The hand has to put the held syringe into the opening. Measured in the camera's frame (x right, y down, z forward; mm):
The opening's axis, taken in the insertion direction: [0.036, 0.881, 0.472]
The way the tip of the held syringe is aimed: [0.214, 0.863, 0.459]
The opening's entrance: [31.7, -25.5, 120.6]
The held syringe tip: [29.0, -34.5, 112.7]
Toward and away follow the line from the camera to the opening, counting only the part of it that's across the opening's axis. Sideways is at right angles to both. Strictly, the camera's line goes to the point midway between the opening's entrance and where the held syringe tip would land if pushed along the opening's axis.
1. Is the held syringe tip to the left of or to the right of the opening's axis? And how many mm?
Left, 2 mm
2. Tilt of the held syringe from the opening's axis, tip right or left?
Right
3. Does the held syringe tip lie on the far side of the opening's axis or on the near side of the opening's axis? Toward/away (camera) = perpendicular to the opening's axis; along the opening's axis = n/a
Near side
